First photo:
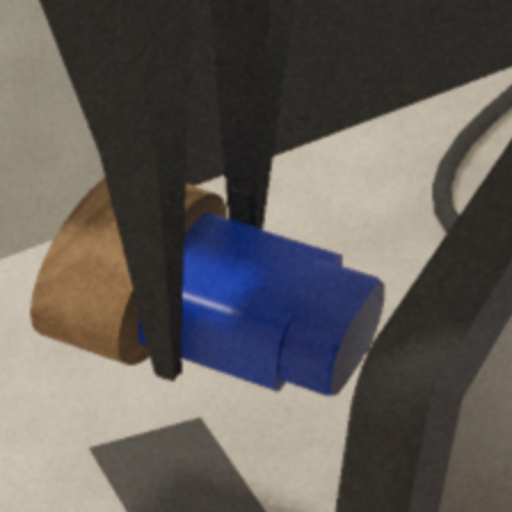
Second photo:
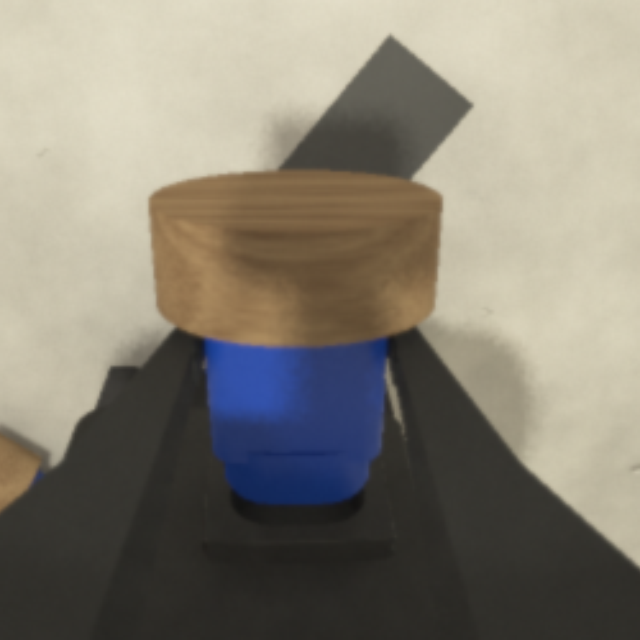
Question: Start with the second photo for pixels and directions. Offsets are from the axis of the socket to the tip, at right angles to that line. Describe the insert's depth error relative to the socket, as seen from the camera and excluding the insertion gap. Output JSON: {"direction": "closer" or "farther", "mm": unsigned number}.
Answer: {"direction": "closer", "mm": 6}
